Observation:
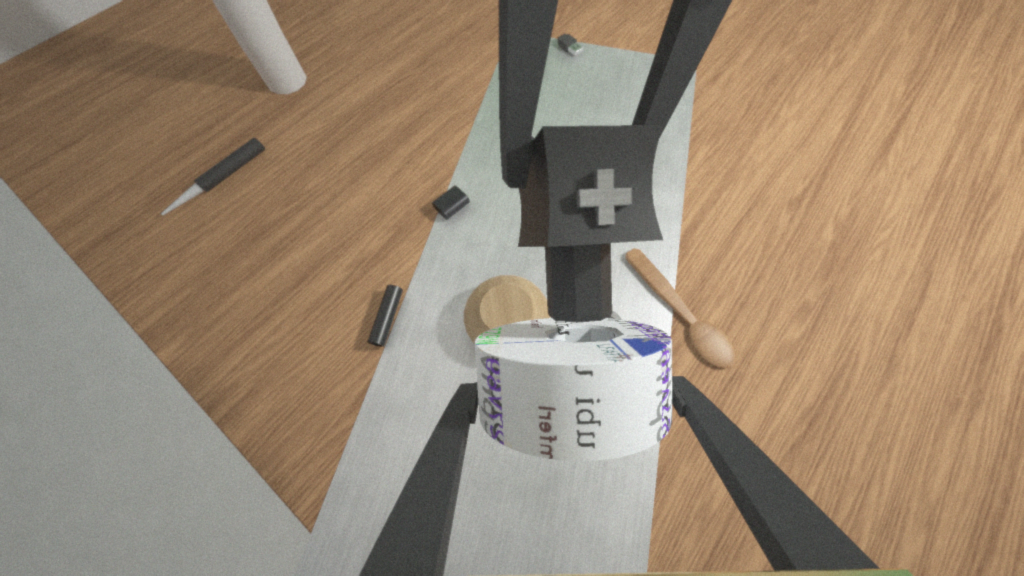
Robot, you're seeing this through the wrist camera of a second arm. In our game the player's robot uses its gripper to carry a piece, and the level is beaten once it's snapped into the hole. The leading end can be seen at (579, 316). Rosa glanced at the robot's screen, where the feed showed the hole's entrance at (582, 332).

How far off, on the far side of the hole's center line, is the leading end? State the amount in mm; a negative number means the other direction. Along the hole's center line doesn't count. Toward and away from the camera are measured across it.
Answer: 0.6
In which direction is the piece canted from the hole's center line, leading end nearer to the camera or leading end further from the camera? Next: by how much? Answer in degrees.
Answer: 1 degree further
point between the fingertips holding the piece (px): (569, 186)
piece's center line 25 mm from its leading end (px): (576, 239)
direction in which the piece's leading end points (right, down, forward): [0.05, 0.99, 0.12]
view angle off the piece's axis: 79 degrees
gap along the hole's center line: 5.4 mm
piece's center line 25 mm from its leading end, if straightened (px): (576, 239)
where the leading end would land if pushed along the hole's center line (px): (579, 332)
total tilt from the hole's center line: 1 degree
